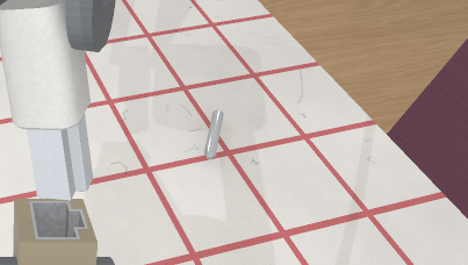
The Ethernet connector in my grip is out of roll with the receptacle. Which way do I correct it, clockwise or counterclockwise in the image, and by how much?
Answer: Counterclockwise, by 25°.
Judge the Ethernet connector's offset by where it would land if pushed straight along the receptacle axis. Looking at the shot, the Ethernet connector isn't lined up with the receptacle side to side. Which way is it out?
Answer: Right
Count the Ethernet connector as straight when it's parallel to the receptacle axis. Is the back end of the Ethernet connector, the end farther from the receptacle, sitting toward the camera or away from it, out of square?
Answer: Toward the camera
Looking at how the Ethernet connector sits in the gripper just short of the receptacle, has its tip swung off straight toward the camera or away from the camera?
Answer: Its tip has swung 2° away from the camera.
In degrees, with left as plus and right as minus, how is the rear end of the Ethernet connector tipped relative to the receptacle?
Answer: +10°
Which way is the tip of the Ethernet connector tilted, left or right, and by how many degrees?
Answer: Right, 10 degrees
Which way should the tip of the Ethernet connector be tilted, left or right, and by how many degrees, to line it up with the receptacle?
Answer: Left, 10 degrees
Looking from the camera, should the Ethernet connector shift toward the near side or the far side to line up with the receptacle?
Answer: Far side
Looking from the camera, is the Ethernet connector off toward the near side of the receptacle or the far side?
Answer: Near side
